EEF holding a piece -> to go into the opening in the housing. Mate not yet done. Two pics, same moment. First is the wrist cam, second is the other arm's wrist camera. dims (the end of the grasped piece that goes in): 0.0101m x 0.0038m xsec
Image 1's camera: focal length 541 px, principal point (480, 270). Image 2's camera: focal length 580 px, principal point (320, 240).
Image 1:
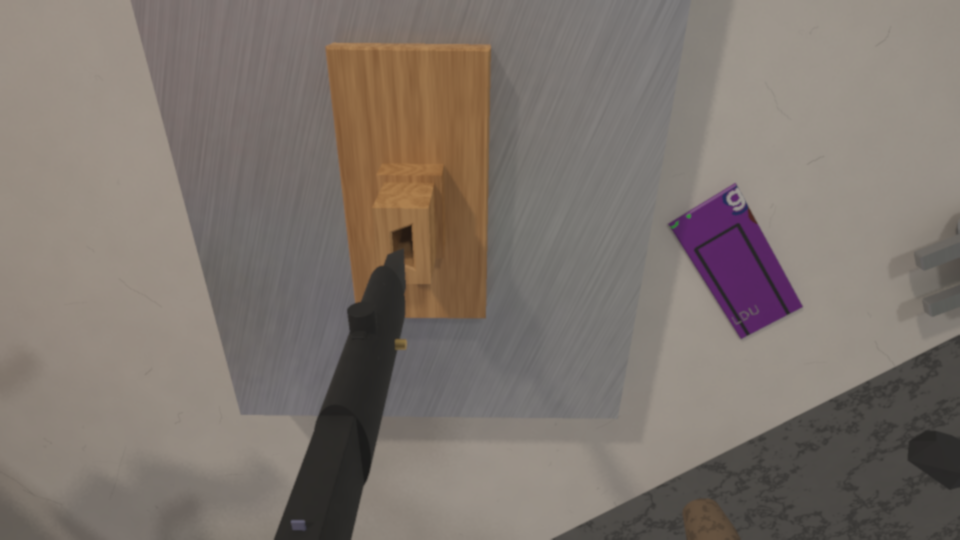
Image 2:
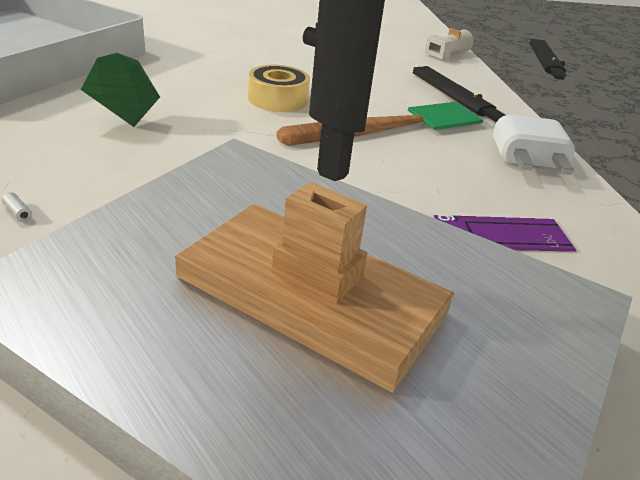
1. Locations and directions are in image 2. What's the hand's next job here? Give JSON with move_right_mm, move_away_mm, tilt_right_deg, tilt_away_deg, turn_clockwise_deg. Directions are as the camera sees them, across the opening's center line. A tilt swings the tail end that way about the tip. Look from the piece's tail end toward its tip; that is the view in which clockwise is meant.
{"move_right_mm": 0.0, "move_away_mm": 0.0, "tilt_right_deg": 0, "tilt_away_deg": 0, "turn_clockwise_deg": 0}
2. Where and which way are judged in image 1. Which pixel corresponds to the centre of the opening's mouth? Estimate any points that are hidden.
(402, 247)
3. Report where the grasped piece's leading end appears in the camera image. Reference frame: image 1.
(397, 263)
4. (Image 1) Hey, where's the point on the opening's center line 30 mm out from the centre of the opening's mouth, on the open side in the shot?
(383, 313)
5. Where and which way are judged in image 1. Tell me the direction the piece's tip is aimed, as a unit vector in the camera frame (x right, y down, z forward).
[0.00, -0.48, 0.88]
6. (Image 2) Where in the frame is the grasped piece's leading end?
(329, 176)
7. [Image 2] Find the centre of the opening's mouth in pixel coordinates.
(326, 201)
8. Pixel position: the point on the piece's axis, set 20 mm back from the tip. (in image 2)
(337, 112)
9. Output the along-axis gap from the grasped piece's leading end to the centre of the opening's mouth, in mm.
8.6
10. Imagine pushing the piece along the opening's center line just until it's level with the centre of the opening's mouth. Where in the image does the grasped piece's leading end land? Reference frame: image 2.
(326, 201)
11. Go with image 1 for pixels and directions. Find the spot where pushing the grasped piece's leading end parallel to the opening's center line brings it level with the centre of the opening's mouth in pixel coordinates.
(402, 247)
